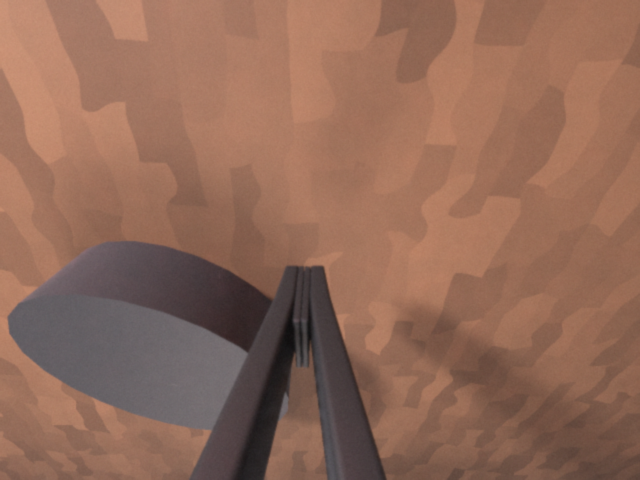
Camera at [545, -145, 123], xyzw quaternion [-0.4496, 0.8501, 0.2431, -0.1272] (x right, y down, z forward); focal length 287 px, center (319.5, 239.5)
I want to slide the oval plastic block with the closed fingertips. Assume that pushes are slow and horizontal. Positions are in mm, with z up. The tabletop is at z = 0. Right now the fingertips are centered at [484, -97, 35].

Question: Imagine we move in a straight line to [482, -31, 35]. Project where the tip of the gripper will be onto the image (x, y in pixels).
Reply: [196, 351]

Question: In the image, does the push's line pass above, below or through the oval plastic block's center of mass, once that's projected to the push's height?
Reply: Through it

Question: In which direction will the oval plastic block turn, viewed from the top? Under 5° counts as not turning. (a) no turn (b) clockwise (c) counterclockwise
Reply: a

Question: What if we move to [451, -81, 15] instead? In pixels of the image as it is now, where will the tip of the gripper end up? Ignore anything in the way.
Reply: [320, 315]

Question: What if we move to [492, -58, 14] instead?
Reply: [234, 283]
